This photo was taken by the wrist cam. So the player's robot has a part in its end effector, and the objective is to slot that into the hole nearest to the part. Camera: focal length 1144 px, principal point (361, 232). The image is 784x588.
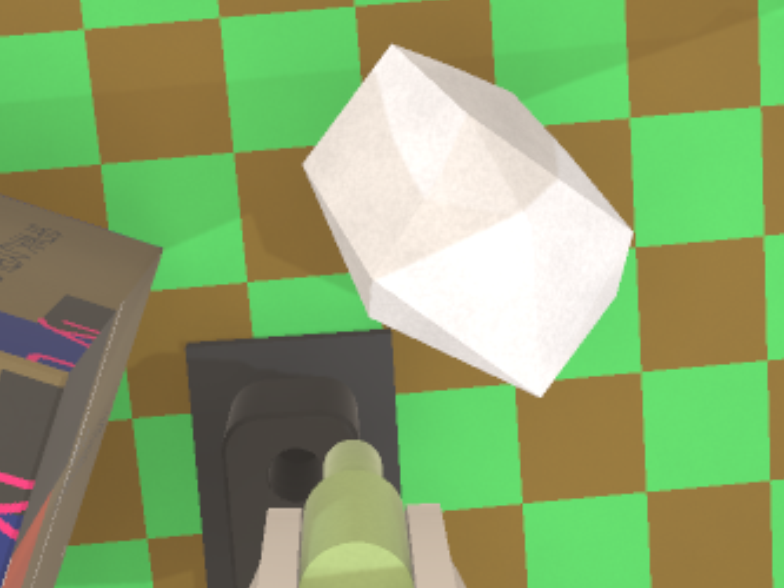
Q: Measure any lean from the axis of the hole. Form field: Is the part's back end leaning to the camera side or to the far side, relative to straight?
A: The back end leans 2.1° to the far side.

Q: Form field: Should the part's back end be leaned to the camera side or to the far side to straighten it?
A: The back end should be leaned 2.1° to the camera side.

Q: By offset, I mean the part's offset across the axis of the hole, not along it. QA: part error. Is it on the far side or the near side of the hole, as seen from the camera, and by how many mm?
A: Near side, 6.3 mm

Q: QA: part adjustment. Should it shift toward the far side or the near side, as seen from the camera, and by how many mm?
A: Far side, 6.3 mm

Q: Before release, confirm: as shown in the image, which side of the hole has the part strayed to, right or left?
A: Right
